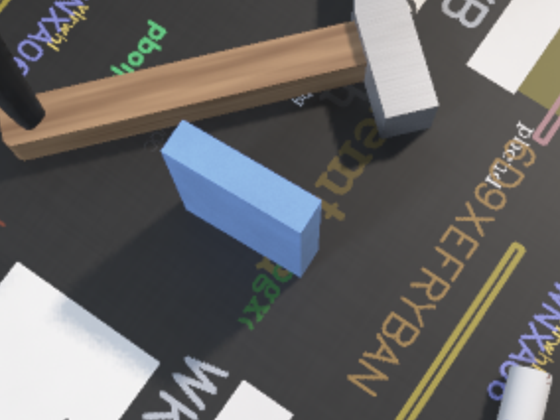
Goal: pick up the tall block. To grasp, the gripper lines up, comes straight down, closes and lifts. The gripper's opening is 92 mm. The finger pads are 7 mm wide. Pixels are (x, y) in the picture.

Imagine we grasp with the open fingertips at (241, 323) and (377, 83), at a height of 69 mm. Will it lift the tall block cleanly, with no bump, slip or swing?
No.
